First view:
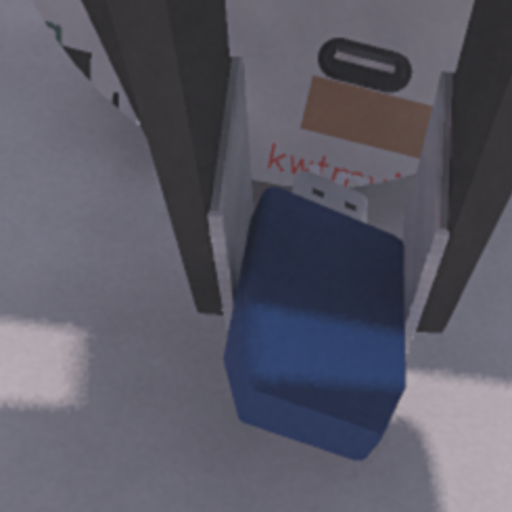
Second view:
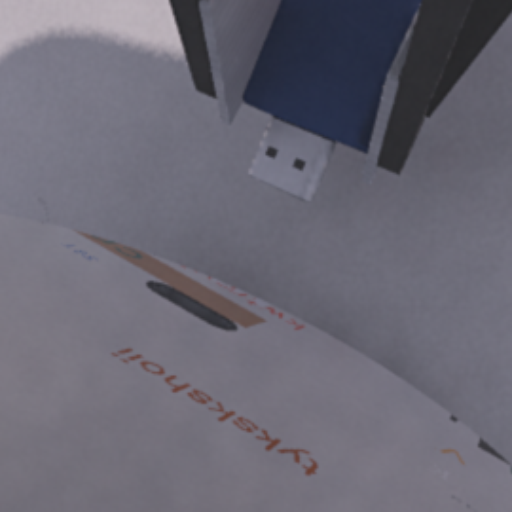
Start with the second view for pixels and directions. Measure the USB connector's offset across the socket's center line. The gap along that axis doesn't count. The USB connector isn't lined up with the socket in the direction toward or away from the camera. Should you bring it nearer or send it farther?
Nearer
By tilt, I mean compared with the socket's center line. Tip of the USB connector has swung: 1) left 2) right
2
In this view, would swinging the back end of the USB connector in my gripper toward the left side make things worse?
Yes
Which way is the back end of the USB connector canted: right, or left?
It's canted left.
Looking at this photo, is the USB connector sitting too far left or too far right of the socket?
It's sitting too far right.
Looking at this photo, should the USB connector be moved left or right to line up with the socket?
It should be moved left.
